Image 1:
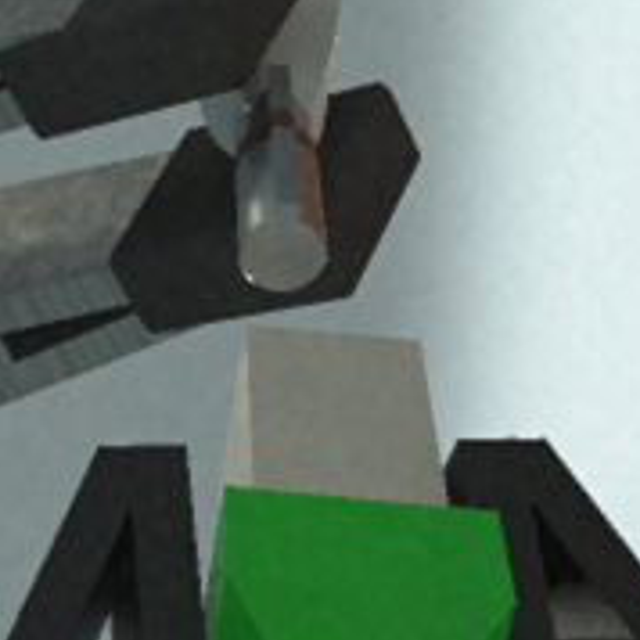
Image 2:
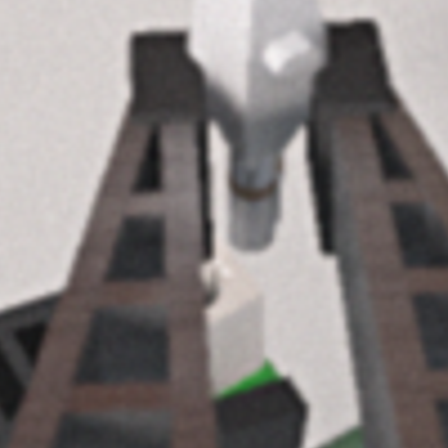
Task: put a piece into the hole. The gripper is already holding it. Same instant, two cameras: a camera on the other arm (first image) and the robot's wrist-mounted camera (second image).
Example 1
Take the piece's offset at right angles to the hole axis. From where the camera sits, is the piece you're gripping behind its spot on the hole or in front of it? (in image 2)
Behind
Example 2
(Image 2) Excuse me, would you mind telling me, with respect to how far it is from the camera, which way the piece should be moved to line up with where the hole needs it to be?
Nearer the camera
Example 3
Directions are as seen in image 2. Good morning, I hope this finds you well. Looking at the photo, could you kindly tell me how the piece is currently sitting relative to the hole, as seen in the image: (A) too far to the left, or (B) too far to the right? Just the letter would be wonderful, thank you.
B
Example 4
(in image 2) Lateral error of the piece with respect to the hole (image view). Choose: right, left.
Right
